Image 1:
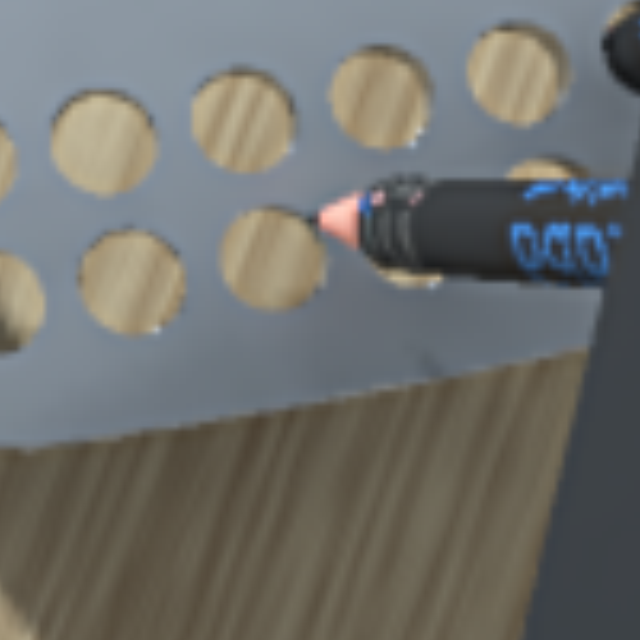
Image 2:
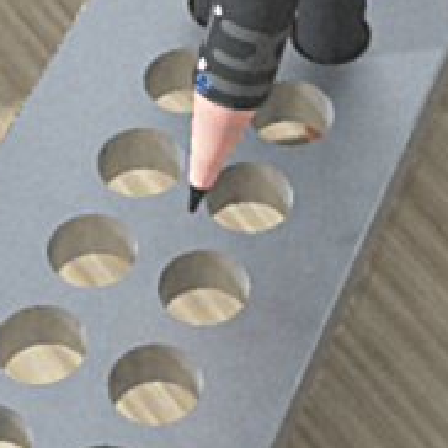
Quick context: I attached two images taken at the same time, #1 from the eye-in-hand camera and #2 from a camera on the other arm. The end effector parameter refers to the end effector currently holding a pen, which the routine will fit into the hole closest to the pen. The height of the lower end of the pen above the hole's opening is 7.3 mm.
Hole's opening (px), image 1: [274, 258]
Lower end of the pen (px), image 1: [312, 219]
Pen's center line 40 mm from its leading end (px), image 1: [563, 233]
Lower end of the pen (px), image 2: [191, 211]
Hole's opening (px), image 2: [203, 286]
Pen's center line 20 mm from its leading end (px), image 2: [242, 46]
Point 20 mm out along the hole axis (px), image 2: [200, 164]
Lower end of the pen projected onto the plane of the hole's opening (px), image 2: [193, 254]
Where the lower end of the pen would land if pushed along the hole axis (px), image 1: [305, 223]

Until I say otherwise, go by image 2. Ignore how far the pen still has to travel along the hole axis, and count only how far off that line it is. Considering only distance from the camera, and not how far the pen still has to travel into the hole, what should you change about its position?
Move it closer to the camera

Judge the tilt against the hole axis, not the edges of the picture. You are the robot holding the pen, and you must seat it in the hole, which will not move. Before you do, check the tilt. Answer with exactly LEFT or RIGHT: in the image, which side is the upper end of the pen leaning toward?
RIGHT

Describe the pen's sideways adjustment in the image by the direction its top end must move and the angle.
Left, 15°

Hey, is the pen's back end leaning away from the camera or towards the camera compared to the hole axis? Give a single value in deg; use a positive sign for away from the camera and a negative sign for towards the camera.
+15

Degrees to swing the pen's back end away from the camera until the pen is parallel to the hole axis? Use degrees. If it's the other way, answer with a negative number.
-15
